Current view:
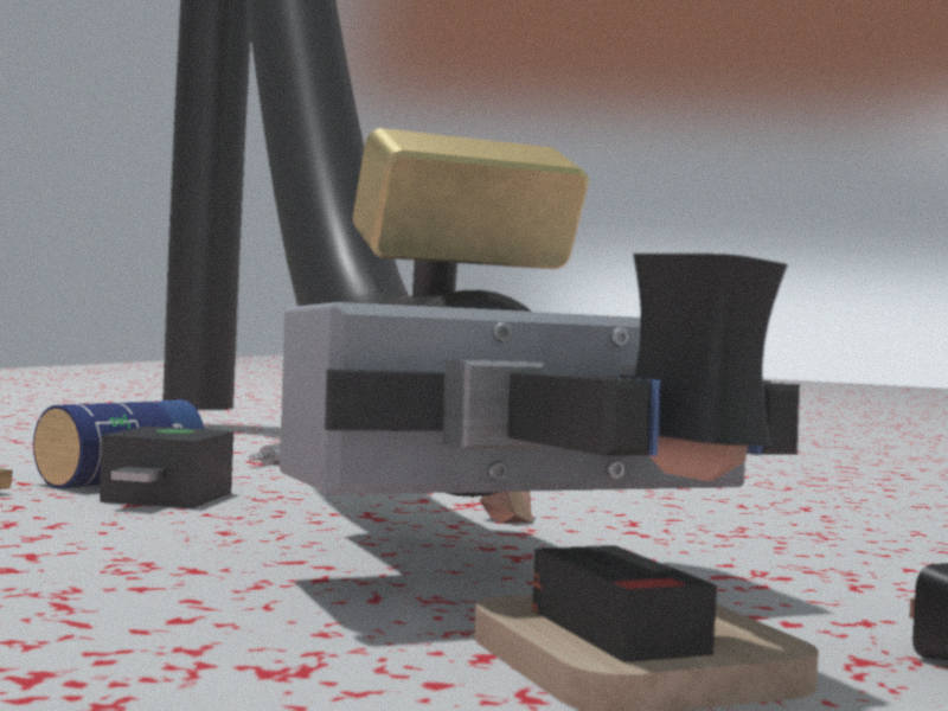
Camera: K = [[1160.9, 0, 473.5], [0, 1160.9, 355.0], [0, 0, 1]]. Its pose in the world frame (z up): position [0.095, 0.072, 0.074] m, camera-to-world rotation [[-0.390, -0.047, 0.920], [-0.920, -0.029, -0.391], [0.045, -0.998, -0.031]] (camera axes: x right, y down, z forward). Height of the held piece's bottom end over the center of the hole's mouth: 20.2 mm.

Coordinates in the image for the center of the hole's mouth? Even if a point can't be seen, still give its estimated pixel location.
(620, 564)

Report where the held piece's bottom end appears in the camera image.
(688, 476)

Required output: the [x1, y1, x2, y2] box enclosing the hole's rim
[573, 551, 671, 580]

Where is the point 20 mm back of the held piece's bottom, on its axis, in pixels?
(697, 381)

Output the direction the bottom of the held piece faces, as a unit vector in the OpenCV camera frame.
[-0.09, 1.00, 0.02]

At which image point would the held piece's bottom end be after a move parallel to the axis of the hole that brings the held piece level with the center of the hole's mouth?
(684, 572)

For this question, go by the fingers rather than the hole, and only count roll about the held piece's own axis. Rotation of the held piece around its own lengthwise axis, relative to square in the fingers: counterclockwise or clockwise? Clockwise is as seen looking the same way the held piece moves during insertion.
counterclockwise

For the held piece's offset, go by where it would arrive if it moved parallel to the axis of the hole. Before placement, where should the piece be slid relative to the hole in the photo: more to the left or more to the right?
It should be slid more to the left.

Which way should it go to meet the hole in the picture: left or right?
Left

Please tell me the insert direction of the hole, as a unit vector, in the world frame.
[0.00, 0.00, -1.00]

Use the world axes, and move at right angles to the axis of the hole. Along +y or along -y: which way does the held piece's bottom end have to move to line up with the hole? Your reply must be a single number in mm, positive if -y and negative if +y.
-9.8

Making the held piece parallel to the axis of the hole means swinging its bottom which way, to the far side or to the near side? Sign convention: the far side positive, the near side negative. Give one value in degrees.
1

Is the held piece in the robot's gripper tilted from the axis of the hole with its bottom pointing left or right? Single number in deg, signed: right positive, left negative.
-2

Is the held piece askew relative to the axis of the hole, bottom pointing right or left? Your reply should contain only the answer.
left

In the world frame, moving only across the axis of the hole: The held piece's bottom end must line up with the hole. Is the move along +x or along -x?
+x

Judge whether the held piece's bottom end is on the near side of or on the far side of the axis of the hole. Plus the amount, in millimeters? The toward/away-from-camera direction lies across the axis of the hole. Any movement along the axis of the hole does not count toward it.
2.8 mm to the near side

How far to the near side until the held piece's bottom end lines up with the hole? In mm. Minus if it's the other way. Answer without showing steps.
-2.8

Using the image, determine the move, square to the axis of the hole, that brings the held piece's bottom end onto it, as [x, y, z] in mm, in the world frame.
[9.5, 9.8, 0.0]

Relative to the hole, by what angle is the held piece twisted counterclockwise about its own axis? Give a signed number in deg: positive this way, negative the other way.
18

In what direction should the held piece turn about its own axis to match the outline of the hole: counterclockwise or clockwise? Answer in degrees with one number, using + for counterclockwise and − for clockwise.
-18
